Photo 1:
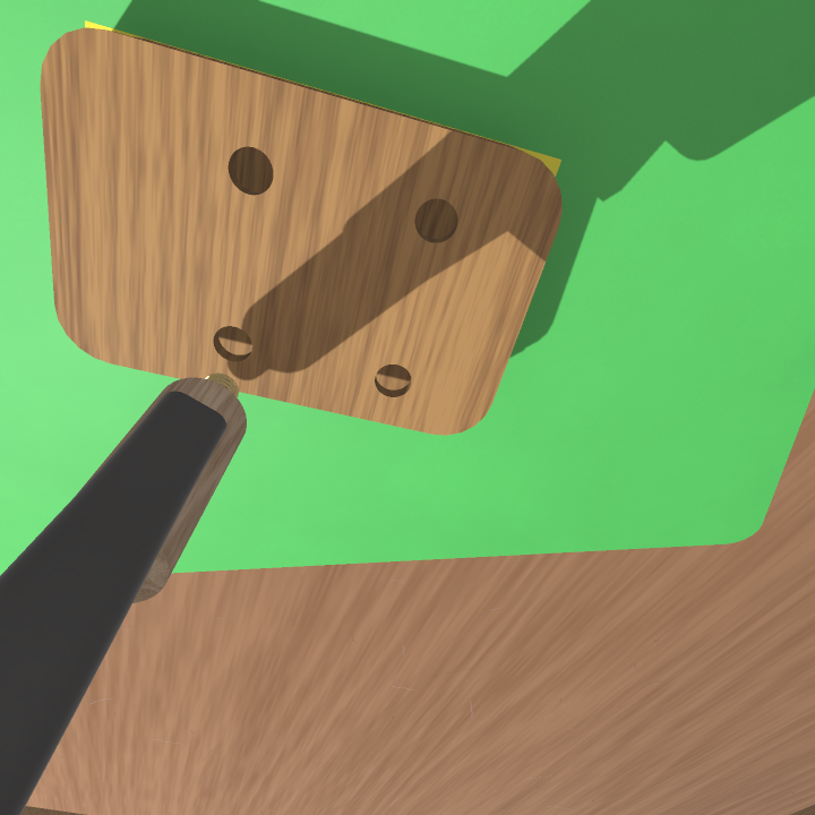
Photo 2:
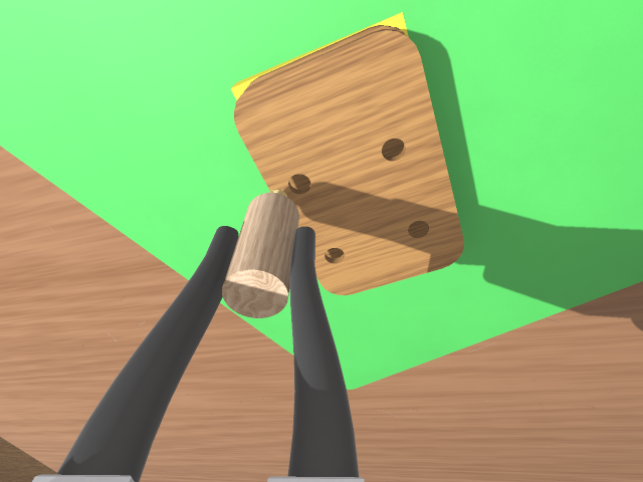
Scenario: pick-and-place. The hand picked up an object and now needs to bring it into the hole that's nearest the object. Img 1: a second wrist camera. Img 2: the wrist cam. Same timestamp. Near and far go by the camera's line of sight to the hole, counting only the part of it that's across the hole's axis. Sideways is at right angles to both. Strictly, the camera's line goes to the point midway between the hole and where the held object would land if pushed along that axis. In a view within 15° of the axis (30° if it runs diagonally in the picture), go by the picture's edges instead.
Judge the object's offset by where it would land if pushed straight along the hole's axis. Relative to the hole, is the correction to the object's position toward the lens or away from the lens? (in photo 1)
Toward the lens
